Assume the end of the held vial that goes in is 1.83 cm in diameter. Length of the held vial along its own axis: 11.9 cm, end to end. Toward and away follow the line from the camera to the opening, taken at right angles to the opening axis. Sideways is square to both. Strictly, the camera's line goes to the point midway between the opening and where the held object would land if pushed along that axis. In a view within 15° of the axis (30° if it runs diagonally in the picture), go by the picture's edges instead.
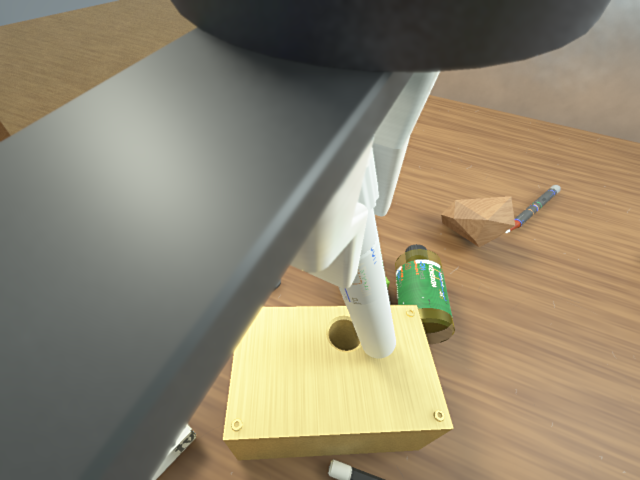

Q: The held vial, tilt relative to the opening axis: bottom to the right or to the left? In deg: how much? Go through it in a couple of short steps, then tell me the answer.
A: Bottom at x=378, y=341
50 mm back along its center line: x=365, y=295
If it were straight, that would be at x=403, y=289
The difference has a component of 33.7 px to the left
At about 2.48 px/mm, that's 33.7 / 2.48 = 13.6 mm
Its tail end leans asin(13.6 / 50) = 16° that way, so its bottom points to the right
Answer: Right, 16°
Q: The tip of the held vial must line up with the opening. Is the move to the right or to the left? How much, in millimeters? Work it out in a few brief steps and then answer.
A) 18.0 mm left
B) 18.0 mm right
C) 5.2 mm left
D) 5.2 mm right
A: Bottom at x=378, y=341, opening at x=345, y=333
Gap along the axis ≈ 6.7 mm
Pushed straight in, it lands at x=375, y=347
Its miss has a component of 33.5 px to the right
Scale that way ≈ 1.86 px/mm
Offset = 33.5 / 1.86 = 18.0 mm
Answer: A
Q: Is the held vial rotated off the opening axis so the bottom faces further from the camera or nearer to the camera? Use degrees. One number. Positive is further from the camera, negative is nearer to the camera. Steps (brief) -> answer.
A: Bottom at x=378, y=341
50 mm back along its center line: x=365, y=295
If it were straight, that would be at x=403, y=289
The difference has a component of 15.8 px nearer to the camera
At about 1.94 px/mm, that's 15.8 / 1.94 = 8.1 mm
Its tail end leans asin(8.1 / 50) = 9° that way, so its bottom points further from the camera
Answer: 9
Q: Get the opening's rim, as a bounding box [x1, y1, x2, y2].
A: [328, 318, 362, 349]
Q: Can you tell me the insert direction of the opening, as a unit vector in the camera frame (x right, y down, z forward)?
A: [-0.07, 0.68, 0.73]
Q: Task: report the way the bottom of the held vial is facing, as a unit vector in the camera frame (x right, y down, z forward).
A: [0.25, 0.63, 0.74]
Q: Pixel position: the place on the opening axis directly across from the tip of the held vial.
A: x=347, y=327
